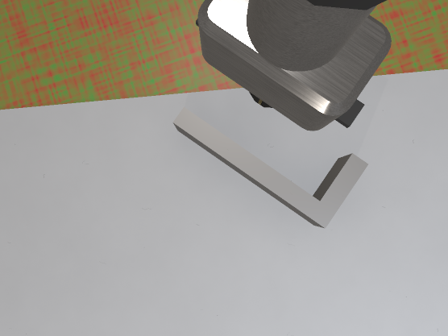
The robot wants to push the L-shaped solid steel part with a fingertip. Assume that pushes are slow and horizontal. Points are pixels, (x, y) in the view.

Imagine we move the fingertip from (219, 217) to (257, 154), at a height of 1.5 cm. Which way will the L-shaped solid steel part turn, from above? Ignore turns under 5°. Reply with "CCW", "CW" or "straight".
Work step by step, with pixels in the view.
In the view, it goes mostly up.
The center of mass is at (272, 172).
The push's line passes left of the center of mass.
Pushing up, left of the center of mass, turns it clockwise.
Answer: CW
